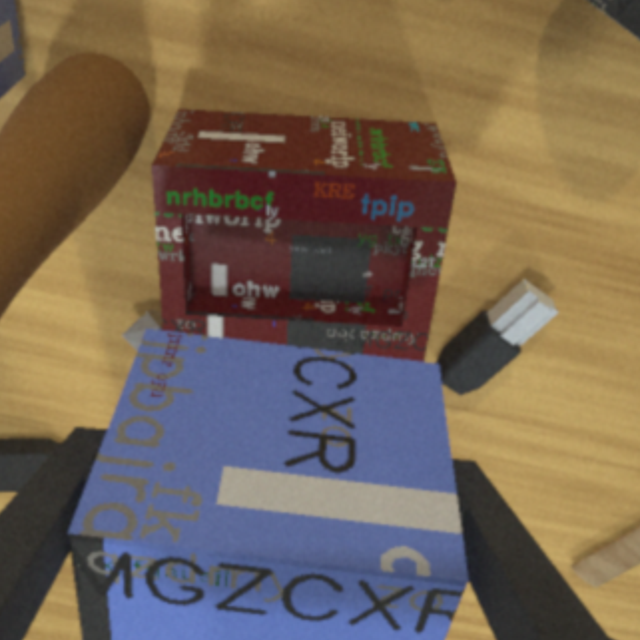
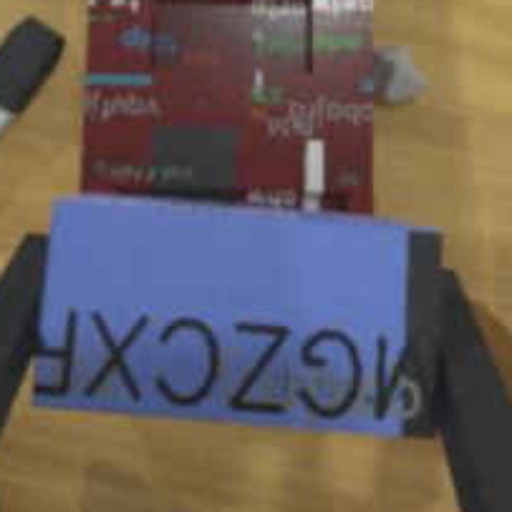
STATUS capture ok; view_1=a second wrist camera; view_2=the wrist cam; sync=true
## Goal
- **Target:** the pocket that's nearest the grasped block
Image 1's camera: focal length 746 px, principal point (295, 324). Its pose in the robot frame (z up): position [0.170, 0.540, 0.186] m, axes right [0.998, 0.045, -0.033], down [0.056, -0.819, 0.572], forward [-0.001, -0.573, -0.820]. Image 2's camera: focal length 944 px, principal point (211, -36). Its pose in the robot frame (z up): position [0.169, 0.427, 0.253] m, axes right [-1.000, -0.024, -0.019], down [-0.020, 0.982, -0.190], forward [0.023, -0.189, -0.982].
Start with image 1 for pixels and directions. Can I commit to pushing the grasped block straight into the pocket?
No. Twist the grasped block 3 degrees counterclockwise, as seen from its back end. Then push it straight in.

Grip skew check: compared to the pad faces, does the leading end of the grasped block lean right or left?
Right
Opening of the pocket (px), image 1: (296, 272)
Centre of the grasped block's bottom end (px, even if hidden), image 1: (286, 398)
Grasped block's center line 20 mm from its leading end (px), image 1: (276, 480)
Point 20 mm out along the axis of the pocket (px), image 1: (293, 321)
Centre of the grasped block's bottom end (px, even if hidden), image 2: (229, 279)
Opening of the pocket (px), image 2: (227, 252)
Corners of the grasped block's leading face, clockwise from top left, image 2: (93, 195), (376, 218), (370, 365), (77, 341)
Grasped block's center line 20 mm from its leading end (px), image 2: (233, 293)
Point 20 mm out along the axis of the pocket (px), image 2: (227, 263)
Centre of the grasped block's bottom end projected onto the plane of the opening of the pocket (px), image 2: (229, 251)
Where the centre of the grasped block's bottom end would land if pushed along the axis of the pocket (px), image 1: (294, 273)
